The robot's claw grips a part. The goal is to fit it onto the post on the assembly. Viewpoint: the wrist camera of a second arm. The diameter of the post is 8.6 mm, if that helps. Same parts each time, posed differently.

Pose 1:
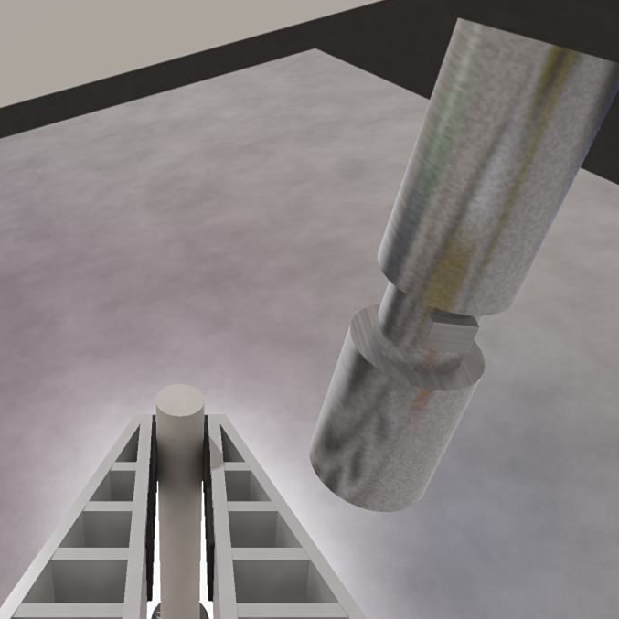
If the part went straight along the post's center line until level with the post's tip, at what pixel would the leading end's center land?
(364, 477)

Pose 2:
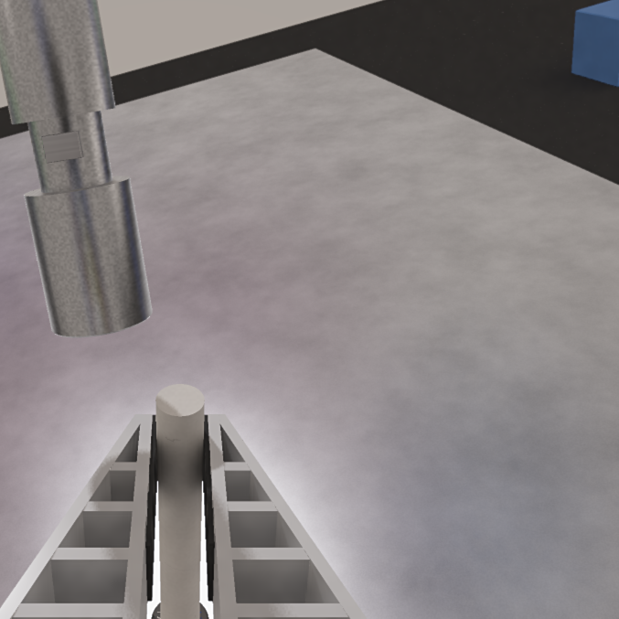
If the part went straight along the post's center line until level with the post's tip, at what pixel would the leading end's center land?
(105, 369)

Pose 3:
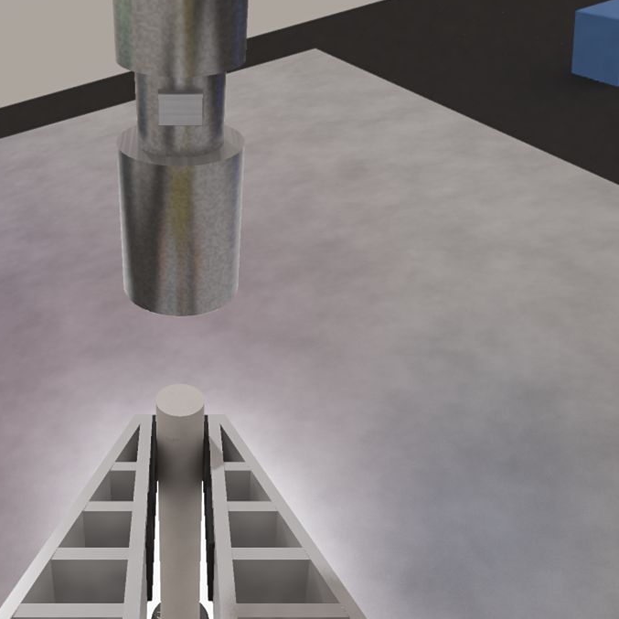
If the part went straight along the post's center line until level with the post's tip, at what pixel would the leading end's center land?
(180, 400)
